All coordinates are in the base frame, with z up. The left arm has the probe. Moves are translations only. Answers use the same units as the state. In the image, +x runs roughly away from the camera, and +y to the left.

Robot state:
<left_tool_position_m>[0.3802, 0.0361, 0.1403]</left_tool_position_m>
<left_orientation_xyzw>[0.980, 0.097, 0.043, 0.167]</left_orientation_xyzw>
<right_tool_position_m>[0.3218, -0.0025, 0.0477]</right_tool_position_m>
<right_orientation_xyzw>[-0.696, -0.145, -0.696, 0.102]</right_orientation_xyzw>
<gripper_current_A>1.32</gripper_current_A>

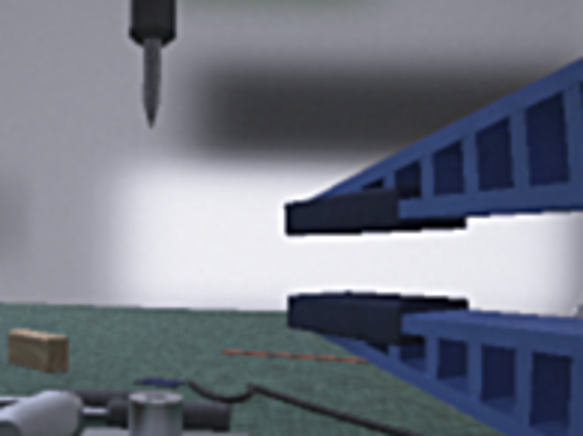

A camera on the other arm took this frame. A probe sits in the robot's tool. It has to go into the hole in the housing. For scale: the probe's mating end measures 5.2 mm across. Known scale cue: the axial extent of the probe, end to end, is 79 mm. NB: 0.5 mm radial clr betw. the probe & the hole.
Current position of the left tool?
[0.3802, 0.0361, 0.1403]
